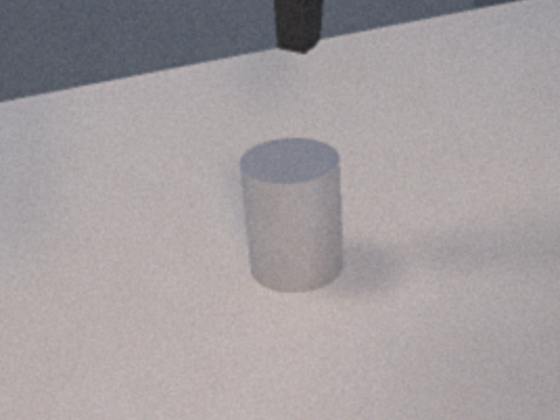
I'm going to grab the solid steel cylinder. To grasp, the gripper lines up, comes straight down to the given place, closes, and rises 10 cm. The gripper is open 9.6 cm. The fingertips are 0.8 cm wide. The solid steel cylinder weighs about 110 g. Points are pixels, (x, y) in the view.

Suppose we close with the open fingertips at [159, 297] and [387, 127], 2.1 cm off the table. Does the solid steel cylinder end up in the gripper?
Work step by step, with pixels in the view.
Way in: clear.
The fingers overlap it by 1.0 cm from their tips.
Width at the pads: 2.4 cm
Once gripped, the pads press on it head-on.
Weight: about 110 g
Center of mass: [293, 214], 0.1 cm horizontally from the middle of where it's gripped
The pads can hold that.
Answer: Yes.
